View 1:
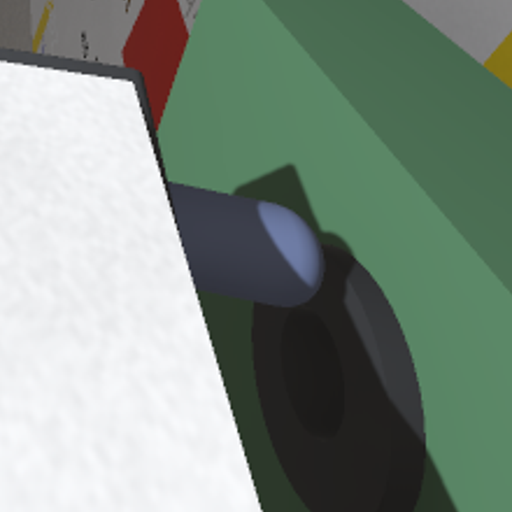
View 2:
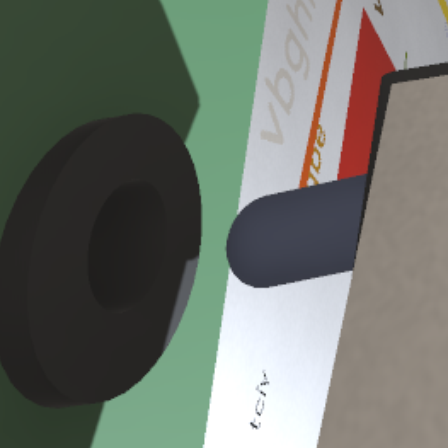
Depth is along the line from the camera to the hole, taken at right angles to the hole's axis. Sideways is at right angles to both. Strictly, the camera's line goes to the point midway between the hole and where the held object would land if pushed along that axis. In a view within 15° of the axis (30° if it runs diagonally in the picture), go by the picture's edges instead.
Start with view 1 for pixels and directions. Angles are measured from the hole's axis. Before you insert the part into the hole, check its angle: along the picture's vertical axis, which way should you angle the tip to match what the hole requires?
Up
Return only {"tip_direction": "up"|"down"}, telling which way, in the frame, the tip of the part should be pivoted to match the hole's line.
{"tip_direction": "up"}
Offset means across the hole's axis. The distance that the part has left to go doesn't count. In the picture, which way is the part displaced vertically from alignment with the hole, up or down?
Up
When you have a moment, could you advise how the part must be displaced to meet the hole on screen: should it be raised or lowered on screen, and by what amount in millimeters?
Lowered, 7.5 mm
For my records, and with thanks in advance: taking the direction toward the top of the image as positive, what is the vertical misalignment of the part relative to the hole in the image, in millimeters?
+7.5 mm
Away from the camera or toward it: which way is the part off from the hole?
toward
